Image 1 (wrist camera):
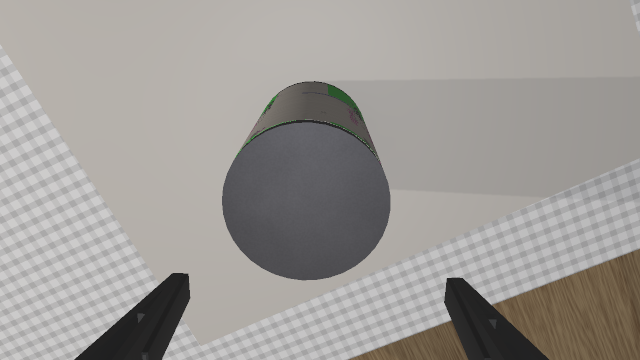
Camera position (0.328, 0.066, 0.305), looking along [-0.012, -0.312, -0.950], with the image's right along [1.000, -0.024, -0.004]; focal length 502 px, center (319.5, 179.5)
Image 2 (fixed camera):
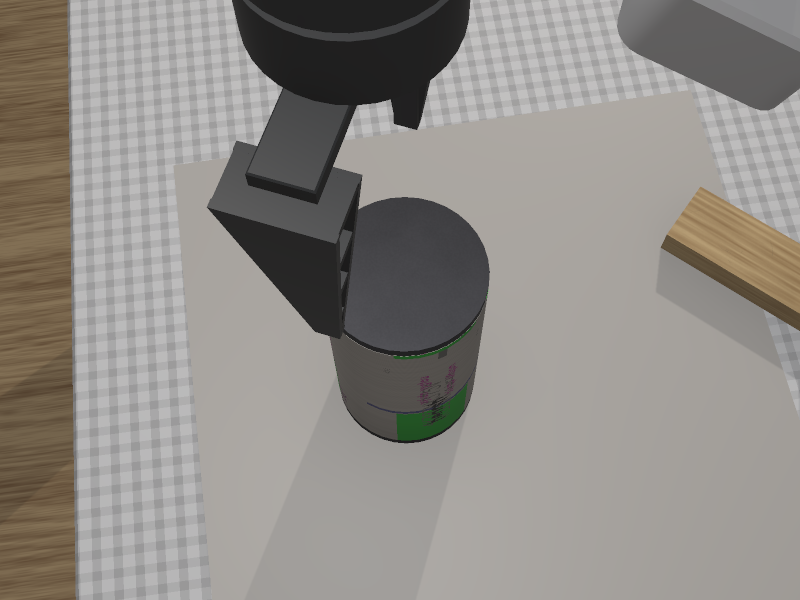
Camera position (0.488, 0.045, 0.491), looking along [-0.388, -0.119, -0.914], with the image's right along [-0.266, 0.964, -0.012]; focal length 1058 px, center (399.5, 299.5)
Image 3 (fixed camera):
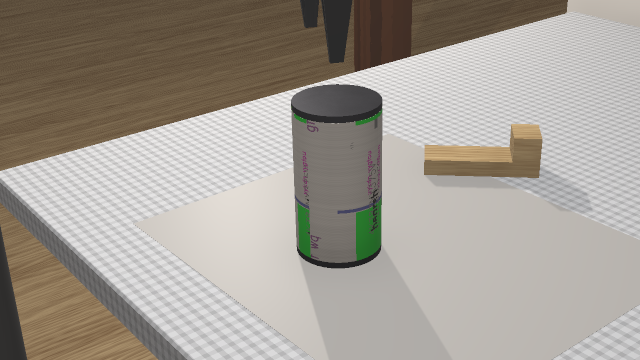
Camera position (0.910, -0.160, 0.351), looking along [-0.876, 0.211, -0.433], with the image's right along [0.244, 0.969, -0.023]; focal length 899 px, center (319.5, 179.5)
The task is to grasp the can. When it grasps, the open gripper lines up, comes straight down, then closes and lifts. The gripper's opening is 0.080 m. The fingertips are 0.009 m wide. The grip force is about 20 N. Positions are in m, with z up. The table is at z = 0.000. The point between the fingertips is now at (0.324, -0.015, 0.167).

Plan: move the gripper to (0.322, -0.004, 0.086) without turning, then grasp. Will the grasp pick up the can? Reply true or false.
true

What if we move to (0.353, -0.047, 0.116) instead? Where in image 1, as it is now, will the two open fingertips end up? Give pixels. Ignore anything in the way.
(292, 289) and (479, 292)

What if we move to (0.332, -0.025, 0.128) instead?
(236, 257) and (440, 260)

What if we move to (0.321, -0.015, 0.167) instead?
(178, 285) and (434, 290)

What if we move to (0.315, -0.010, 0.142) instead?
(178, 237) and (402, 241)
